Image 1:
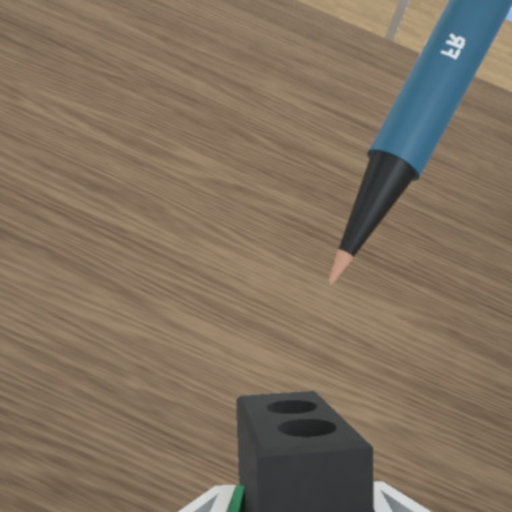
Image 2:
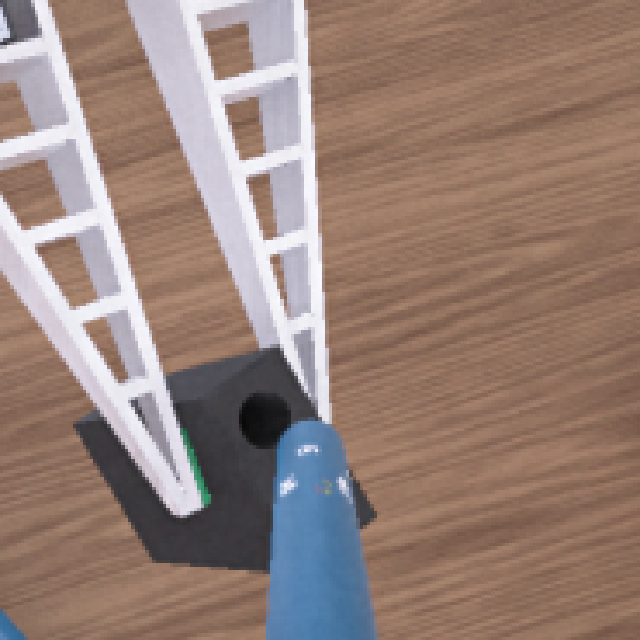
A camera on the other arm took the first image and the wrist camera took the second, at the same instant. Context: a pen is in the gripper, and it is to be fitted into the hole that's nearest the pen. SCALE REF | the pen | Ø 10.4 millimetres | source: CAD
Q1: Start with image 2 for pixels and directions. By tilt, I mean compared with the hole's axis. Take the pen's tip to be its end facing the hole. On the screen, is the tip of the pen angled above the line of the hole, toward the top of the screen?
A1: Yes
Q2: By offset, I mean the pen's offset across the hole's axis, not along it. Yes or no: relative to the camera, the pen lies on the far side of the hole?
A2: No
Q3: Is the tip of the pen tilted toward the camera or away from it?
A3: away
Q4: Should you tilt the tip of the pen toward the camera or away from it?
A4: toward
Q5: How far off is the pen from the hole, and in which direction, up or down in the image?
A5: 1.8 mm down
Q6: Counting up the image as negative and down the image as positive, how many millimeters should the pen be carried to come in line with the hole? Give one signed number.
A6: -1.8 mm
